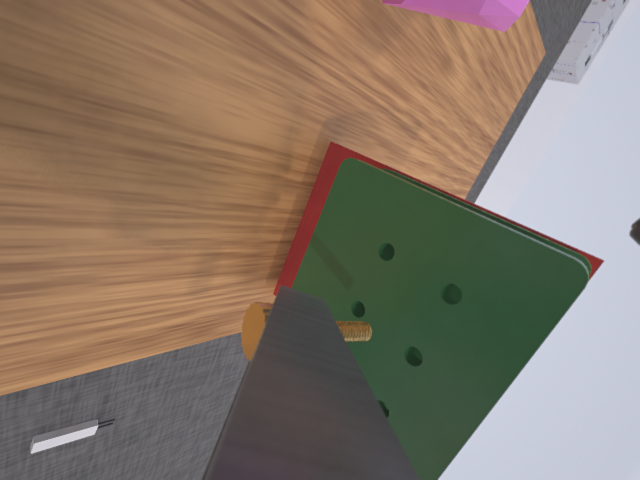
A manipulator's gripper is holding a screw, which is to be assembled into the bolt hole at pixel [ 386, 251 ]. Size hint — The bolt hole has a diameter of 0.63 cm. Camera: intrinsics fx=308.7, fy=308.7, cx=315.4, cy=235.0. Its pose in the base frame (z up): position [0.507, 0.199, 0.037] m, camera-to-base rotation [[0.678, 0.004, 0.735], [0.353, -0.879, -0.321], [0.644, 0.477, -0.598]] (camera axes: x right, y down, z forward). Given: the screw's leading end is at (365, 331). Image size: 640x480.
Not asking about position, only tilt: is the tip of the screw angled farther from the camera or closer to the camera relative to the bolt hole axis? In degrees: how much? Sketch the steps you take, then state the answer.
If it were straight, the screw would be seen about 37° from end-on
It's seen about 45° from end-on
Its tail end leans 45 - 37 = 8° farther from the camera, so its tip points closer to the camera
=> Closer, 8 deg
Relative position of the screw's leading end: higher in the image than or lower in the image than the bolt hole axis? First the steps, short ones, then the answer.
Tip at (365, 331), bolt hole at (386, 251)
Gap along the axis ≈ 10.5 mm
Pushed straight in, it lands at (382, 324)
Its miss has a component of 69.9 px down in the image
Scale that way ≈ 2.95 px/mm
Offset = 69.9 / 2.95 = 23.7 mm
=> Lower
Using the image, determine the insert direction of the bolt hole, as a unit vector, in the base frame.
[1.00, 0.00, 0.00]
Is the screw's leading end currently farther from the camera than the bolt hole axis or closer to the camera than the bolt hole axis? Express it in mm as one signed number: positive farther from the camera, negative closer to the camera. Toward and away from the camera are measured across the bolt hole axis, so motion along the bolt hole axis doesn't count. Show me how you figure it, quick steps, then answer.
Tip at (365, 331), bolt hole at (386, 251)
Gap along the axis ≈ 10.5 mm
Pushed straight in, it lands at (382, 324)
Its miss has a component of 22.9 px farther from the camera
Scale that way ≈ 2.5 px/mm
Offset = 22.9 / 2.5 = 9.2 mm
=> 9.2
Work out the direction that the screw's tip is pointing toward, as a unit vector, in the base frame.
[0.96, -0.05, 0.27]
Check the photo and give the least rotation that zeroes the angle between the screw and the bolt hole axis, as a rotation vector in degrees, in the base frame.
[0, 16, 3]
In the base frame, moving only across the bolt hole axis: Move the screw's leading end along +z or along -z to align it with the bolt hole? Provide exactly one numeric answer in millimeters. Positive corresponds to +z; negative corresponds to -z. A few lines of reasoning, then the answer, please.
Move down in the image ≈ -23.7 mm, along [0.00, -0.69, 0.73]
Move farther from the camera ≈ -9.2 mm, along [0.00, -0.73, -0.69]
z: -23.7 × 0.73 + -9.2 × -0.69 = -11.0 mm
=> -11.0
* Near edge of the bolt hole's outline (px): (394, 249)
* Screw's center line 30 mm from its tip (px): (285, 331)
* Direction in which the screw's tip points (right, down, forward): [0.81, 0.18, 0.56]
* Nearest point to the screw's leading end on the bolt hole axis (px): (369, 253)
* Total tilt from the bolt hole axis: 16 deg
